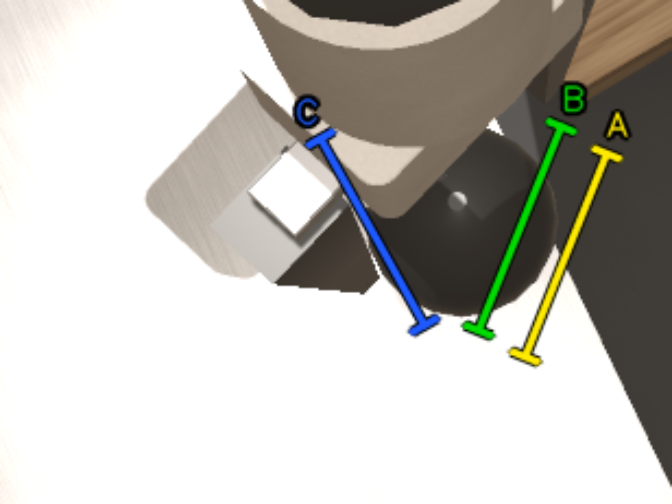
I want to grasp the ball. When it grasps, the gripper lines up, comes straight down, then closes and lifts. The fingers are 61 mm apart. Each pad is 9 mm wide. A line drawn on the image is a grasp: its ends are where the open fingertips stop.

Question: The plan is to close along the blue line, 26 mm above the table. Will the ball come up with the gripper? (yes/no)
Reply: no
